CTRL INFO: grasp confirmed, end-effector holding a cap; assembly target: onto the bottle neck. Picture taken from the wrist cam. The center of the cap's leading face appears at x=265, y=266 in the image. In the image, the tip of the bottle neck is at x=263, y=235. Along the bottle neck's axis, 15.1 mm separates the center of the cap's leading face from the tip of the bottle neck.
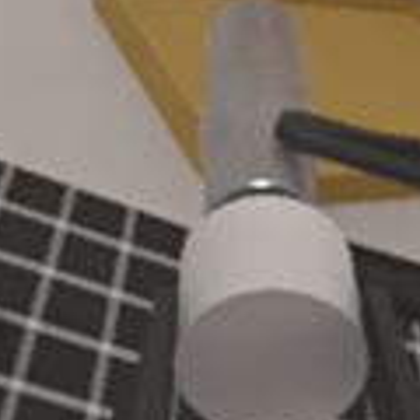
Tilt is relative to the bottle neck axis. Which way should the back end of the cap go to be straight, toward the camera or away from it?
Toward the camera, by 4.3°.
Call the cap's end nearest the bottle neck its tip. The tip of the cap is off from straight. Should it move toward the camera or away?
away
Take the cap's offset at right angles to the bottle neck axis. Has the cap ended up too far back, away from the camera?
No
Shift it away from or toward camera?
Away
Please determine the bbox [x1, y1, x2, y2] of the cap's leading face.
[181, 195, 349, 330]
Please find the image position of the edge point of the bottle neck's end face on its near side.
x=260, y=184
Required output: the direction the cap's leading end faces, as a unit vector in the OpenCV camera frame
[0.02, -0.47, 0.88]
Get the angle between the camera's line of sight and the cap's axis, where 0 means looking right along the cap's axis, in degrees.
37.2°
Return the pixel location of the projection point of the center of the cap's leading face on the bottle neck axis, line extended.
x=265, y=285
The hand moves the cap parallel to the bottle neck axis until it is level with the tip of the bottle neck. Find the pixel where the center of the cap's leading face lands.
x=262, y=218
